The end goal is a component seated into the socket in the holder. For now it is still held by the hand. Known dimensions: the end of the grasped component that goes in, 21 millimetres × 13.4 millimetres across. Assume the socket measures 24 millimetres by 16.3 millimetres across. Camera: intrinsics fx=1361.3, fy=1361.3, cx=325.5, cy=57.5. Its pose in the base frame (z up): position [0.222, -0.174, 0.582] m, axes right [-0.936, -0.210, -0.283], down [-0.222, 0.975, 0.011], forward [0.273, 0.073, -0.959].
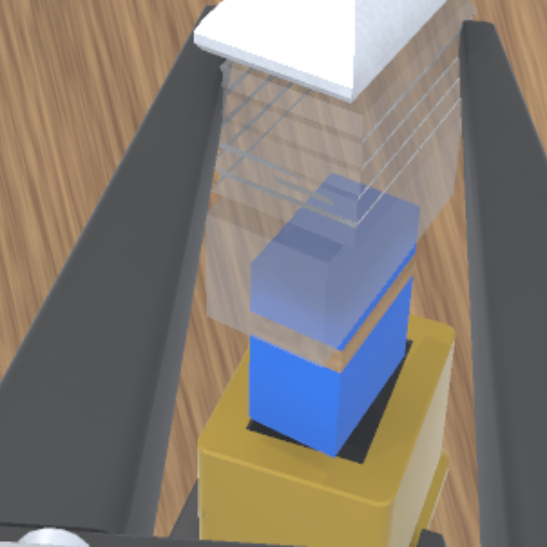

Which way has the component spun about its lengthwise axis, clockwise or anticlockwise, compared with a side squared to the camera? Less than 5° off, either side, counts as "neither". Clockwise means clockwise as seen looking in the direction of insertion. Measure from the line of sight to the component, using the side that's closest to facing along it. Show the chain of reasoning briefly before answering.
Across its tip, its midline runs from (289,372) to (368,408)
Square to the camera, that would run from (283,386) to (373,392)
So it's rolled about 26° clockwise
Answer: Clockwise

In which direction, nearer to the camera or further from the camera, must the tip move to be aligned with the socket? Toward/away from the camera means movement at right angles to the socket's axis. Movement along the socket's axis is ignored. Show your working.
Tip at (328,389), socket at (332,383)
Gap along the axis ≈ 3.0 mm
Pushed straight in, it lands at (327,404)
Its miss has a component of 21.8 px nearer to the camera
Scale that way ≈ 5.29 px/mm
Offset = 21.8 / 5.29 = 4.1 mm
Answer: Further

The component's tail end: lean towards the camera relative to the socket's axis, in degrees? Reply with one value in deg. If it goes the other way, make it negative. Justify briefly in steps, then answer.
Tip at (328,389)
50 mm back along its center line: (346,104)
If it were straight, that would be at (344,99)
The difference has a component of 4.1 px nearer to the camera
At about 4.81 px/mm, that's 4.1 / 4.81 = 0.9 mm
Its tail end leans asin(0.9 / 50) = 1° that way, so its tip points further from the camera
Answer: 1

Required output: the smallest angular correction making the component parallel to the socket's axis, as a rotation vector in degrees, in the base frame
[1, 0, 1]

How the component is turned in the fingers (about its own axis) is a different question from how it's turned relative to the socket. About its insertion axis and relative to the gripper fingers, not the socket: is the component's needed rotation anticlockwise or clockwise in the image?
anticlockwise

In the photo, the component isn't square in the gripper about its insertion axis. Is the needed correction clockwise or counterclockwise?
Counterclockwise

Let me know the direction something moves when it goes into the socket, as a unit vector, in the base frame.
[0.00, 0.86, -0.51]

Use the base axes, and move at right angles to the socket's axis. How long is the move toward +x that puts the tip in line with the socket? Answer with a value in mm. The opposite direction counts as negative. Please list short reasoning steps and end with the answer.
Move to the right ≈ 0.6 mm, along [-0.95, -0.16, -0.27]
Move further from the camera ≈ 4.1 mm, along [0.31, -0.49, -0.82]
x: 0.6 × -0.95 + 4.1 × 0.31 = 0.7 mm
Answer: 0.7

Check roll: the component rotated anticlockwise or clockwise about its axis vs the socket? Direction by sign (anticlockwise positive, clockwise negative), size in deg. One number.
-10

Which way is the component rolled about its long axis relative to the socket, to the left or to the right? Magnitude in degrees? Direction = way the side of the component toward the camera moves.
Left, 10°
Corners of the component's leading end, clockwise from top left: (323,328), (400,361), (334,458), (252,419)
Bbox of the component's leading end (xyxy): [252, 328, 400, 458]
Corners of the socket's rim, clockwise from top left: (307,313), (410,341), (360,461), (249,427)
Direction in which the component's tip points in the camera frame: [-0.04, 0.82, 0.57]
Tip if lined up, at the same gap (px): (333,368)
